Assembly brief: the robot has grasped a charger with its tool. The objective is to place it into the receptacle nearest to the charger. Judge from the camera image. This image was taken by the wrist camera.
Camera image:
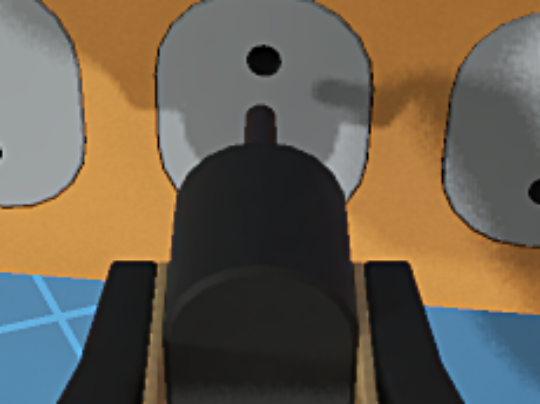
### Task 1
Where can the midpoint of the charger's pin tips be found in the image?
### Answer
[260, 172]

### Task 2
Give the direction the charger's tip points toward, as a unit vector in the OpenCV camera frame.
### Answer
[0.00, -0.64, 0.77]

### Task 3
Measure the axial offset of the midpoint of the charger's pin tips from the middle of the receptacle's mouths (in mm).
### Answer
10 mm

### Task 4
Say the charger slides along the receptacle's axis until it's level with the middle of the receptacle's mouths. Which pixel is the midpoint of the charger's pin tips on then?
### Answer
[267, 135]

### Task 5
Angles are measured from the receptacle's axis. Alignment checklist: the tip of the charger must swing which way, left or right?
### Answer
right

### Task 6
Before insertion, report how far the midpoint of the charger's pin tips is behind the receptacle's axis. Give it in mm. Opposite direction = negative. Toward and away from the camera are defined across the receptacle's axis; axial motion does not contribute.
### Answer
3

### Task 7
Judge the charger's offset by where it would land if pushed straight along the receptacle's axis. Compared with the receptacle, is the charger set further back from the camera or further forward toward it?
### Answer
Further back

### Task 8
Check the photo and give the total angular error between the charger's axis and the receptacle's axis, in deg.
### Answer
6 deg
